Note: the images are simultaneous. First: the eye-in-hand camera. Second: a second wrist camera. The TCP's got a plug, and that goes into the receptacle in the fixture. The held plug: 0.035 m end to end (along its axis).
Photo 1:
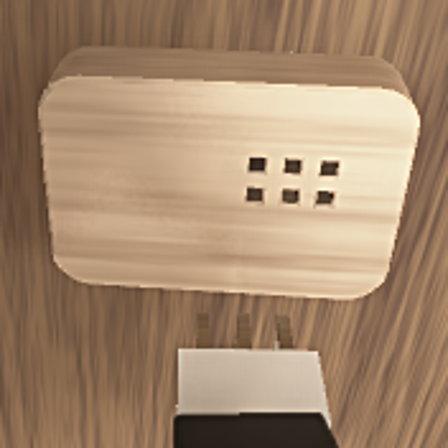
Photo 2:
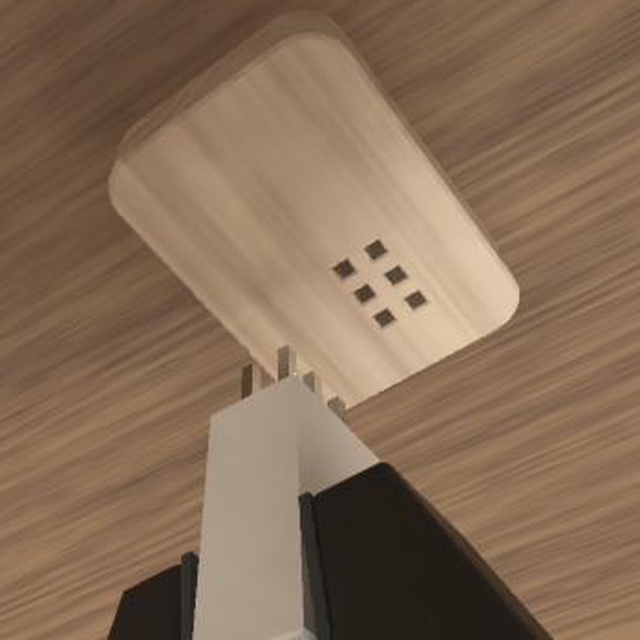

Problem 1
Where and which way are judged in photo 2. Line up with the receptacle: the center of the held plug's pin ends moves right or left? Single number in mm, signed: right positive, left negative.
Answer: 12.8
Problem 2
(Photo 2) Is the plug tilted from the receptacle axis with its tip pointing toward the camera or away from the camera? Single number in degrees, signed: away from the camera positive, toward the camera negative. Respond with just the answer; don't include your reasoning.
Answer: -5
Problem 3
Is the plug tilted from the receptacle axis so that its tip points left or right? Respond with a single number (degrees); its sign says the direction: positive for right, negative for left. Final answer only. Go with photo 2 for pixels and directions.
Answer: 2
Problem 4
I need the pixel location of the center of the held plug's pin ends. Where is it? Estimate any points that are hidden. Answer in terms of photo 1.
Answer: [241, 330]
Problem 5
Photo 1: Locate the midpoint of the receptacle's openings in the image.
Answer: [291, 182]
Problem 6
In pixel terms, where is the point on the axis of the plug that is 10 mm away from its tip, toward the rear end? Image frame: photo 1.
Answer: [246, 395]
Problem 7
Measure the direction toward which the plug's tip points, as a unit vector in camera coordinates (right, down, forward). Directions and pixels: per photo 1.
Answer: [0.03, -0.60, 0.80]
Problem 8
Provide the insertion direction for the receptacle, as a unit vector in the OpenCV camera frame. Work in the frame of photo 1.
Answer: [0.08, -0.54, 0.84]
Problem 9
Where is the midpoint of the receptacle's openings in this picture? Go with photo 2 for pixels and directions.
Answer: [380, 286]
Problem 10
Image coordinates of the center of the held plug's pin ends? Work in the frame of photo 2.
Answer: [294, 385]
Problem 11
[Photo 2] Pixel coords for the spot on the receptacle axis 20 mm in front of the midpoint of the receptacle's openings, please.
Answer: [405, 382]
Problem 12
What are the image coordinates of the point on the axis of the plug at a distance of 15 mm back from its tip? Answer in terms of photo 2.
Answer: [297, 493]
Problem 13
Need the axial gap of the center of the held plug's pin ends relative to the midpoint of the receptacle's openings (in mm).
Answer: 19.1
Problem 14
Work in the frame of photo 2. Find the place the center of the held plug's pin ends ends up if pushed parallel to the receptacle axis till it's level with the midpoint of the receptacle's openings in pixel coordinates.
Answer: [287, 294]
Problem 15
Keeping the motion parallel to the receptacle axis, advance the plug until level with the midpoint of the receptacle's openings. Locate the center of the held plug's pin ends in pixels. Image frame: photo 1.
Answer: [241, 241]
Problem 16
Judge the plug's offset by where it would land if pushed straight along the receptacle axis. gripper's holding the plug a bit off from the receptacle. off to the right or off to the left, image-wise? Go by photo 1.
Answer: to the left
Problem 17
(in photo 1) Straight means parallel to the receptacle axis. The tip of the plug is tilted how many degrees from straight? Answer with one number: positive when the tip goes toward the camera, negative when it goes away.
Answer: +5°
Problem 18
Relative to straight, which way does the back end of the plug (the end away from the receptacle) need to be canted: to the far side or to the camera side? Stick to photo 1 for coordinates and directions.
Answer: Camera side
